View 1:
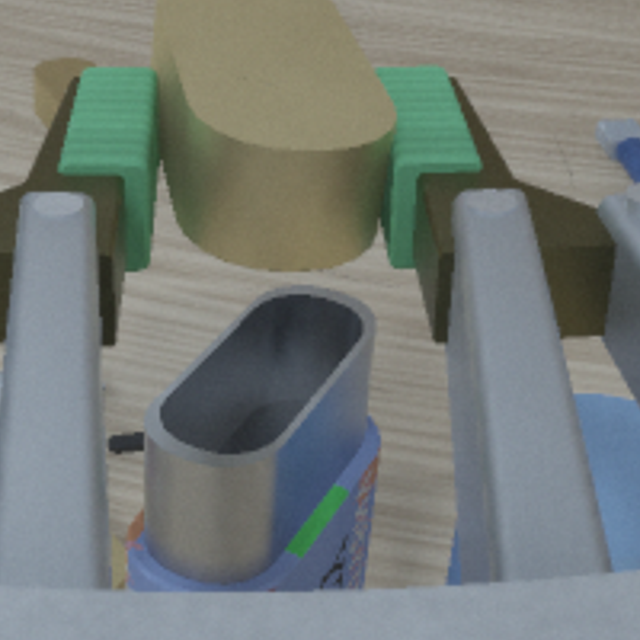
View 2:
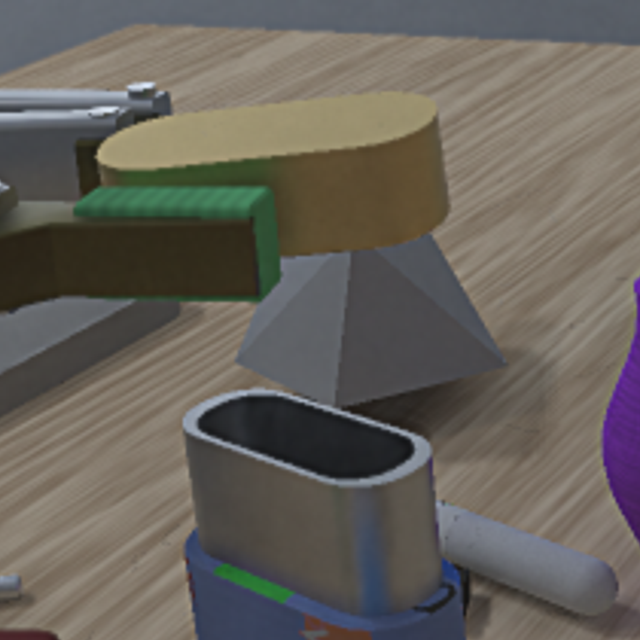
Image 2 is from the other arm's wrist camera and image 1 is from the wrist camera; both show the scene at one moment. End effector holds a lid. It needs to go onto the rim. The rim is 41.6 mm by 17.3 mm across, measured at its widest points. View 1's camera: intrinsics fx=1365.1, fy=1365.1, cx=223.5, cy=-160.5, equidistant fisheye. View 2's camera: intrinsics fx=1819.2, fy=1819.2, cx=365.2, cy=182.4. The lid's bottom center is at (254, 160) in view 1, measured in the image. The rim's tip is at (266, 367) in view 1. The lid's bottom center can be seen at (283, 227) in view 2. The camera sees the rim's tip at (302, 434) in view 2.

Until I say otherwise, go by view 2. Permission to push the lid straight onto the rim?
Not yet. Tilt the lid's top 3.0° to the right and 3.0° away from the viewer, pivoting on its bottom. Twist it 38.0° clockwise, as seen from its top. Shift the lid 0.7 mm to the left and 2.7 mm toward the viewer. Then guide it straight on.
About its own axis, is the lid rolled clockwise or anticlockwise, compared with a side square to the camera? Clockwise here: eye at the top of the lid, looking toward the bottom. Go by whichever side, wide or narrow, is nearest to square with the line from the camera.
clockwise
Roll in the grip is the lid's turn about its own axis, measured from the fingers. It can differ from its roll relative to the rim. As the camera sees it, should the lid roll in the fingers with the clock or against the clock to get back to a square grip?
with the clock
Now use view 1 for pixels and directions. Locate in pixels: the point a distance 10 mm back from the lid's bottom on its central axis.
(263, 83)
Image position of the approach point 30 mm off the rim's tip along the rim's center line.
(278, 158)
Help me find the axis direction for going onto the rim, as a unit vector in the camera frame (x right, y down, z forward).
[-0.03, 0.97, 0.24]
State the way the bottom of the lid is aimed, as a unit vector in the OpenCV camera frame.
[-0.10, 0.96, 0.27]
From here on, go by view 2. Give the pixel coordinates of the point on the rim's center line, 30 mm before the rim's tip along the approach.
(278, 232)
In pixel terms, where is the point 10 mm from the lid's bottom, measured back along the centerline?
(271, 159)
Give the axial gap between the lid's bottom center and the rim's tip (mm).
29.7
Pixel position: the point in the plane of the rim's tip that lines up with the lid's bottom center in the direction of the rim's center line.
(306, 425)
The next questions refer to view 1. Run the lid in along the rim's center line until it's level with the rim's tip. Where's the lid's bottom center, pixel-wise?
(244, 368)
